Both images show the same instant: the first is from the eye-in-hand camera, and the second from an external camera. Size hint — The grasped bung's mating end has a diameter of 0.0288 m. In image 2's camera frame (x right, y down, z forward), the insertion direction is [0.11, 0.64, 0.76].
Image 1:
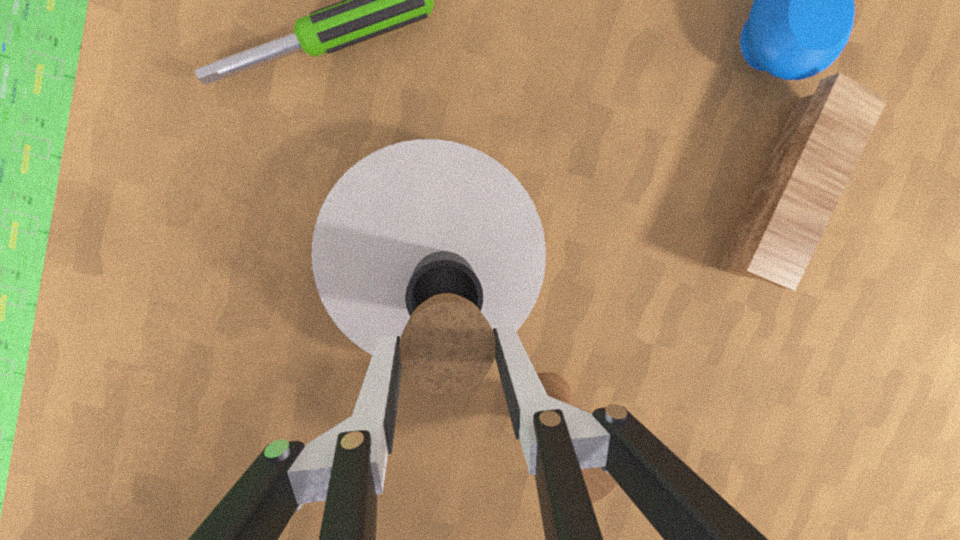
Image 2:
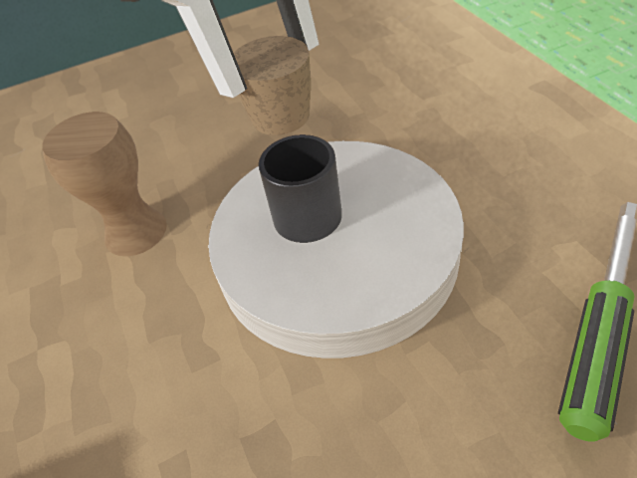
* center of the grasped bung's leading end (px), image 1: (446, 323)
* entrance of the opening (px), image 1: (444, 298)
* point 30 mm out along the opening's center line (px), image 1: (446, 317)
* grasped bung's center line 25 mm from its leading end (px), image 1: (448, 346)
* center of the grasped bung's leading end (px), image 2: (280, 116)
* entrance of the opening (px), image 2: (296, 158)
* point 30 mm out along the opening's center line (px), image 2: (285, 101)
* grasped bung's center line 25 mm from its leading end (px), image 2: (269, 62)
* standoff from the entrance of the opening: 20.1 mm
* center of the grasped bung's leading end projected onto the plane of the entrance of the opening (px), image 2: (288, 153)
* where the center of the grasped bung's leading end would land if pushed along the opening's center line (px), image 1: (445, 310)
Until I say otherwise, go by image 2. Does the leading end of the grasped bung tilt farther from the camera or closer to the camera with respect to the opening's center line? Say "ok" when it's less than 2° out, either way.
ok
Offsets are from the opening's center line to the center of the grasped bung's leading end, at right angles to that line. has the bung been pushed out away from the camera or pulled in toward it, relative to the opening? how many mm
pushed out away from the camera, 4.4 mm
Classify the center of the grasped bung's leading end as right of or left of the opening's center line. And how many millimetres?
left, 3.0 mm
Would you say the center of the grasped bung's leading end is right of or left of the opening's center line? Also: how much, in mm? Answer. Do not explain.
left, 3.0 mm
